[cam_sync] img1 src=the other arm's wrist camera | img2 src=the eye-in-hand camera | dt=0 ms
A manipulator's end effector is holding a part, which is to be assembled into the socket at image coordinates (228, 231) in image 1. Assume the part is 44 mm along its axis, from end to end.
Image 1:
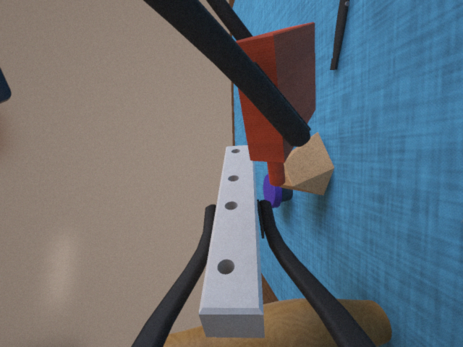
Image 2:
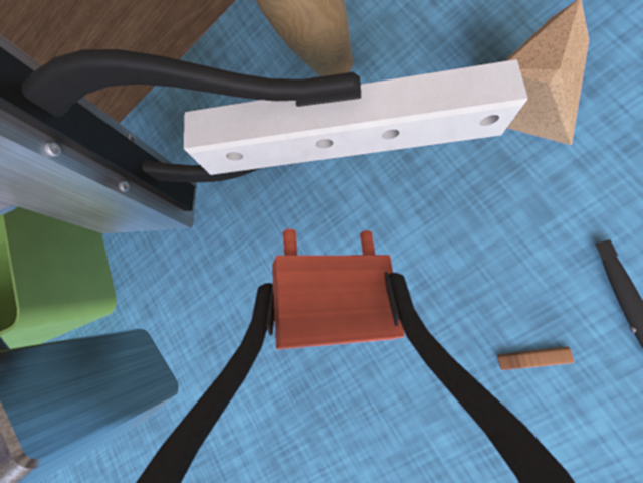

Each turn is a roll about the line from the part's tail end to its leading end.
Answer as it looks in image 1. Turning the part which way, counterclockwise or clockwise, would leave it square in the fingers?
counterclockwise
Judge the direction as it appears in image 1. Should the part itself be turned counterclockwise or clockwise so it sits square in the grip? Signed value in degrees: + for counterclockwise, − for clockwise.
+21
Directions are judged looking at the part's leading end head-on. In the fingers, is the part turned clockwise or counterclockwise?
counterclockwise
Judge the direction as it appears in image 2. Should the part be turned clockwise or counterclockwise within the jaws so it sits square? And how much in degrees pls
21° counterclockwise
